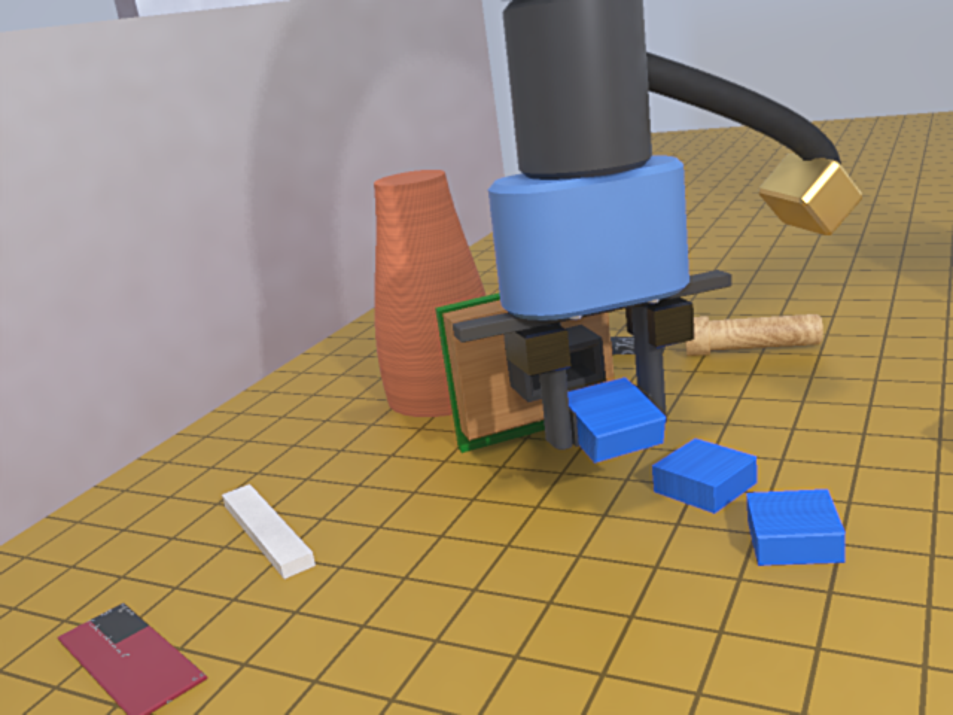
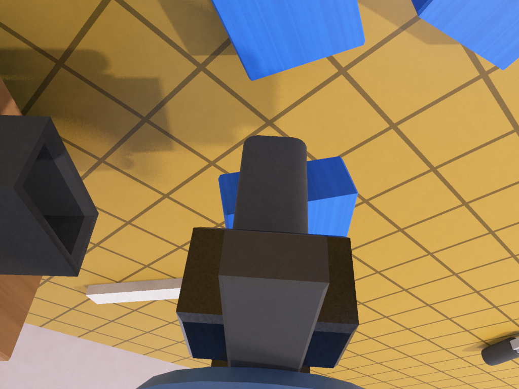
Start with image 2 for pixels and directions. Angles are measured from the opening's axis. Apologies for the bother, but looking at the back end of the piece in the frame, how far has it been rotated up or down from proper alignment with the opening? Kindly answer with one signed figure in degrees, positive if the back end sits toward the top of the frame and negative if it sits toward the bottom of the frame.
+11°
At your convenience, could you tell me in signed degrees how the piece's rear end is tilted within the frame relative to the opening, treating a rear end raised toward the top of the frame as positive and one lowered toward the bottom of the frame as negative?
+11°
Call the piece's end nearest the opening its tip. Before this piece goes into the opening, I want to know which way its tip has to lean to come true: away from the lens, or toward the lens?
Away from the lens
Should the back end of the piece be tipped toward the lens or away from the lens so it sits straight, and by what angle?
Toward the lens, 5°
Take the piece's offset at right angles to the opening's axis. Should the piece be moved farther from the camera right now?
No
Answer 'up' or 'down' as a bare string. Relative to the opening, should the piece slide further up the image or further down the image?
up
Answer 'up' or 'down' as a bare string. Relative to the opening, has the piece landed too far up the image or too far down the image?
down
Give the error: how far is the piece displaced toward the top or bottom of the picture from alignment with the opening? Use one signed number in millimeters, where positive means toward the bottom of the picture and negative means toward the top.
+7 mm
